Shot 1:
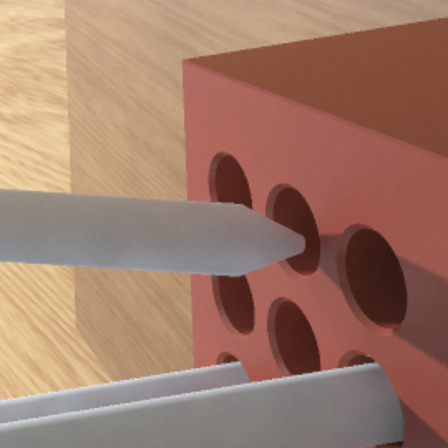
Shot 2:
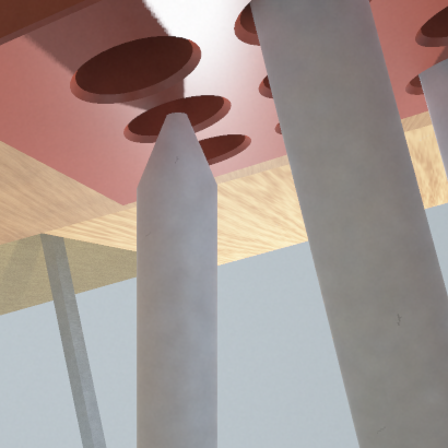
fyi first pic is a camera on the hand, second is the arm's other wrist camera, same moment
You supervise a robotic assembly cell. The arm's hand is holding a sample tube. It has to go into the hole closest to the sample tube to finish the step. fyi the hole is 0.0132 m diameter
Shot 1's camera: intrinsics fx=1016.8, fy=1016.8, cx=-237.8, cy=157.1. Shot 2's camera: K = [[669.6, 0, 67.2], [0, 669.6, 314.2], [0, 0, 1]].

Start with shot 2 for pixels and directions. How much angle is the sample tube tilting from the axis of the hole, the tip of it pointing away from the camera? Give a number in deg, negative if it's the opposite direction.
-3
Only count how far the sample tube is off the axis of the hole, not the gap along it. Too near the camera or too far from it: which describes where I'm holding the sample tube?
Too near the camera.
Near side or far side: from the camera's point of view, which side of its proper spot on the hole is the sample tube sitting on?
Near side
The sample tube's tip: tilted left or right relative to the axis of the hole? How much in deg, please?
Right, 13°
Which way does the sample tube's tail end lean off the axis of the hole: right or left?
Left
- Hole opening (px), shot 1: (291, 232)
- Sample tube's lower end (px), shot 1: (300, 244)
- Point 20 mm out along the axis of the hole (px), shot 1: (158, 253)
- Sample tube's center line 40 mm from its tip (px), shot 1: (29, 226)
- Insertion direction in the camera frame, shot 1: [0.99, -0.16, 0.01]
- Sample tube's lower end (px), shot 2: (176, 115)
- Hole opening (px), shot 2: (176, 120)
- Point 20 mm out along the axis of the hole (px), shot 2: (209, 263)
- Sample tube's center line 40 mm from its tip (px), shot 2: (176, 421)
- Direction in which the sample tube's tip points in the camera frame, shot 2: [0.00, -1.00, 0.00]
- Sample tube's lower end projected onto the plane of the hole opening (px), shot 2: (176, 112)
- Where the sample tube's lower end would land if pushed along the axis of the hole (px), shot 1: (303, 243)
